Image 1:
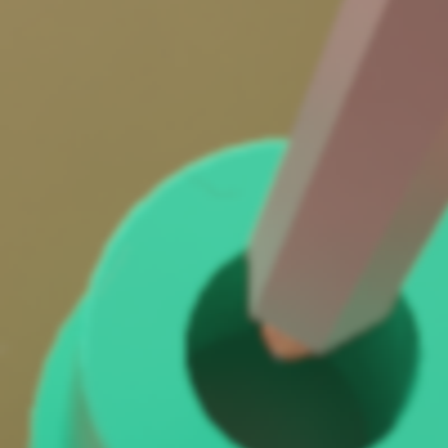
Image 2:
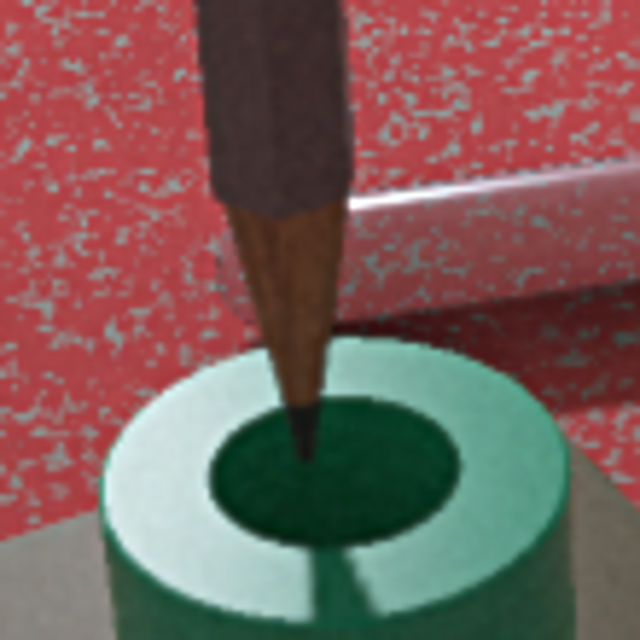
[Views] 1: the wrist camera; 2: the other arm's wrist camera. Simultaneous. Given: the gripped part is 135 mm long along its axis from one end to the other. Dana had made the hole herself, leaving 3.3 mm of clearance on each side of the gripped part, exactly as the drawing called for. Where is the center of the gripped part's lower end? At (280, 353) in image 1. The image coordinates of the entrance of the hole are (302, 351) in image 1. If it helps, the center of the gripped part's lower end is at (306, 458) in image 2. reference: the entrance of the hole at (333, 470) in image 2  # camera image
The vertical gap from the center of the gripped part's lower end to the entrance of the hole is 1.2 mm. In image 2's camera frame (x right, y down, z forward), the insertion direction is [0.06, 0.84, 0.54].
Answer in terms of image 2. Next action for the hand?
It's lined up and straight, so guide it straight in.
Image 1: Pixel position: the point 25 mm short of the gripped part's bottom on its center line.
(326, 258)
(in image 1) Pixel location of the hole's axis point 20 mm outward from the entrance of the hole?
(339, 279)
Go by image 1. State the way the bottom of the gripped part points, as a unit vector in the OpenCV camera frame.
[-0.01, 0.26, 0.97]
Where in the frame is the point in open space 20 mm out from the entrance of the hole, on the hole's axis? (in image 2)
(313, 196)
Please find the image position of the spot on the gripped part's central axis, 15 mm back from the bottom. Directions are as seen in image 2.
(290, 254)
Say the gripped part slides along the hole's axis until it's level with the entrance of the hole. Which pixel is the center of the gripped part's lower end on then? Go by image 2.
(307, 473)
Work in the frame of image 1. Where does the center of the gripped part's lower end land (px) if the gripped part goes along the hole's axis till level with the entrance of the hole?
(278, 356)
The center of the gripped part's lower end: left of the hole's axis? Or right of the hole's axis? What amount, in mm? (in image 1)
Left, 1.6 mm
